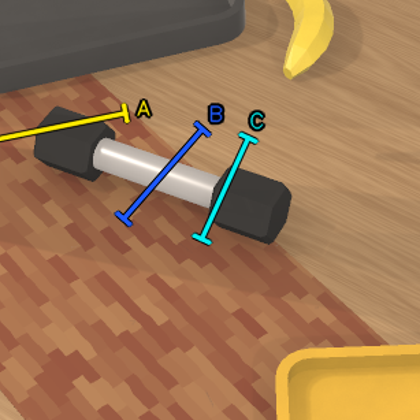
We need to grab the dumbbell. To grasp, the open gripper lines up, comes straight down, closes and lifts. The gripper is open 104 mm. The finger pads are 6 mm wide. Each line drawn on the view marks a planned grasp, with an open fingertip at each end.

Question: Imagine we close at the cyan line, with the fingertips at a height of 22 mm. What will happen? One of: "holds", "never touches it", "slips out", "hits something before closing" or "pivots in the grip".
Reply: slips out
